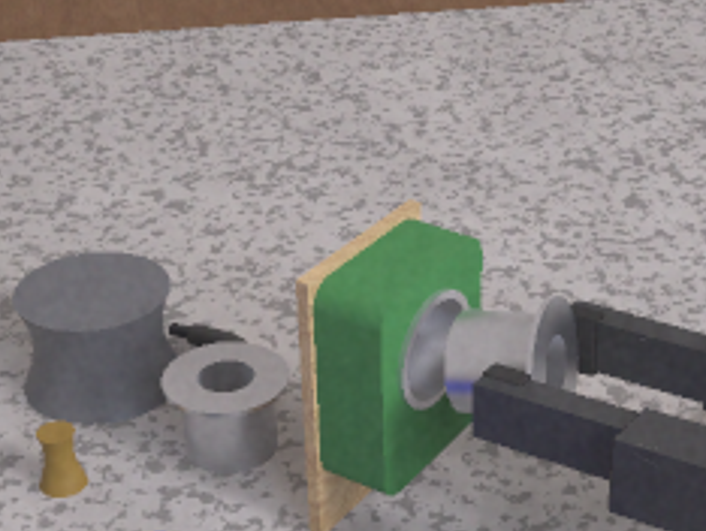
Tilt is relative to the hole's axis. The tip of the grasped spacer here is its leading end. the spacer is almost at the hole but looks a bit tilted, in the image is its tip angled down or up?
its tip is angled down.
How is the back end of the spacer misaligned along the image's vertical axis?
Tilted up
